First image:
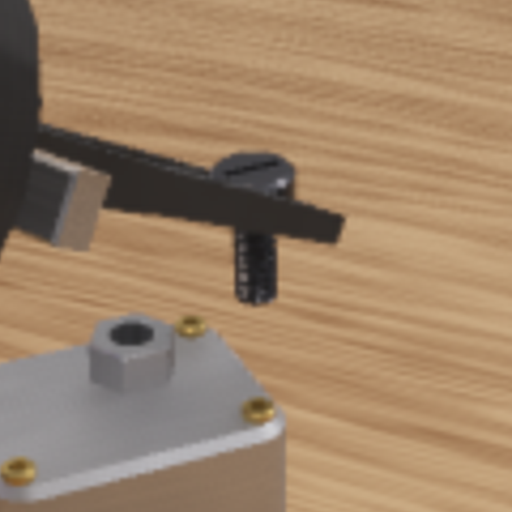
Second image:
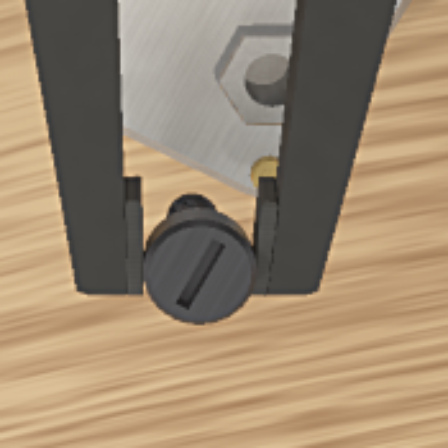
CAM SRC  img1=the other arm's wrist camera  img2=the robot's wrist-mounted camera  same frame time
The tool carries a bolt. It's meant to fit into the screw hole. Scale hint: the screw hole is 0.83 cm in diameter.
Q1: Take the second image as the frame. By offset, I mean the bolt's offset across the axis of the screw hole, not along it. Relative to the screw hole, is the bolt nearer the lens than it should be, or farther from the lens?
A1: Farther
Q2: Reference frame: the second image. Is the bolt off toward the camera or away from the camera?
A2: away from the camera
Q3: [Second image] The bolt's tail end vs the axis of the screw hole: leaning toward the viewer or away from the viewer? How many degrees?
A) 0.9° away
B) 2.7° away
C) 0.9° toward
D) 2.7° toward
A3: D
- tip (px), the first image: (256, 295)
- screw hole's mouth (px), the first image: (131, 334)
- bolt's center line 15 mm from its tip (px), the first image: (254, 224)
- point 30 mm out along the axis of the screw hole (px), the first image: (124, 182)
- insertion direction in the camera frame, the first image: [-0.05, 0.83, 0.56]
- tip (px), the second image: (192, 216)
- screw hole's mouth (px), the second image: (272, 80)
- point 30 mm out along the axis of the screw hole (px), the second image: (297, 135)
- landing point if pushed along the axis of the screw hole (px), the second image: (191, 210)
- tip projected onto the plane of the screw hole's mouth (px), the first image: (256, 307)
